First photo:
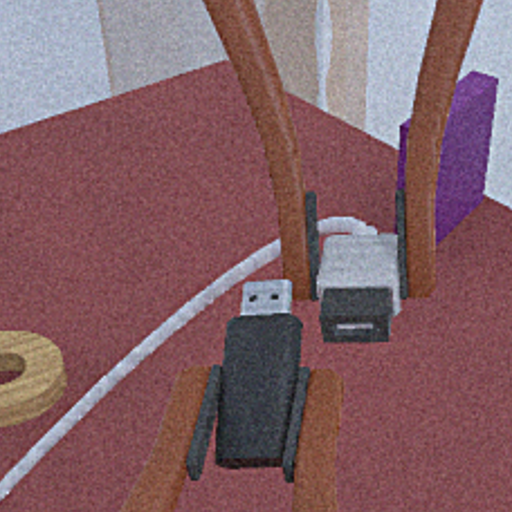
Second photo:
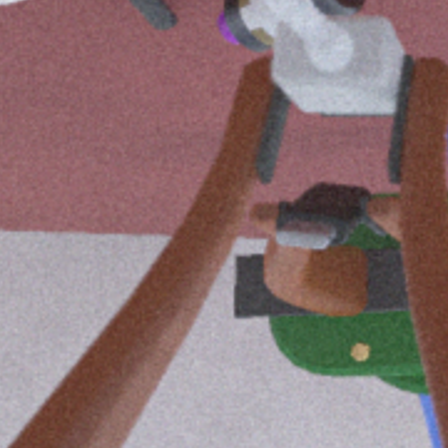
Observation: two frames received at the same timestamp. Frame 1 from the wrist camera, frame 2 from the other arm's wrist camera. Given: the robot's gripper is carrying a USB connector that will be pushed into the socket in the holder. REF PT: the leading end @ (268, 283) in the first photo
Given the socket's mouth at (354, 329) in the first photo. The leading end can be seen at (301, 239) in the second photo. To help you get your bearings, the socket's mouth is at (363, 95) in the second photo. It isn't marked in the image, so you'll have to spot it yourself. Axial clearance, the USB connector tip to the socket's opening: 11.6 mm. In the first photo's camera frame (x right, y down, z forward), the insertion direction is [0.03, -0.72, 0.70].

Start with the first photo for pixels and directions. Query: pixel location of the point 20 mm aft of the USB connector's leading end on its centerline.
(258, 395)
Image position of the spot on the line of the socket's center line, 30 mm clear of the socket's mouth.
(338, 449)
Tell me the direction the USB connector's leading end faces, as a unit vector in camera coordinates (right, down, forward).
[0.01, -0.93, 0.38]
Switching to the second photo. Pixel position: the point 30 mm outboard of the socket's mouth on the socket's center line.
(392, 138)
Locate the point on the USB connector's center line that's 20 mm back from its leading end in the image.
(328, 211)
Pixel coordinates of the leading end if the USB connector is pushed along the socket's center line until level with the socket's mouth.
(283, 229)
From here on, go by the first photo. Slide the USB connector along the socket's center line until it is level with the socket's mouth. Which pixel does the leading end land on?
(278, 241)
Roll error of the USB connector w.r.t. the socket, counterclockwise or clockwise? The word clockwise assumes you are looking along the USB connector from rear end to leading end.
counterclockwise
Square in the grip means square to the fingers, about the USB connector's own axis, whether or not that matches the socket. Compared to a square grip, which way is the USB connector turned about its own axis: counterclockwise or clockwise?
counterclockwise
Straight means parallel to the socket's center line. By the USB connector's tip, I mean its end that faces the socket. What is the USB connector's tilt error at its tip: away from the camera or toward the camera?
The tip is off by 21° toward the camera.
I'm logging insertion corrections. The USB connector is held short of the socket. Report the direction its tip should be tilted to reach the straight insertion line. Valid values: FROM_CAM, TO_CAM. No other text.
FROM_CAM
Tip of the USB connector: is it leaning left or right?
Left.
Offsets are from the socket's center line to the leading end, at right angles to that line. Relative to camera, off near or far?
Near
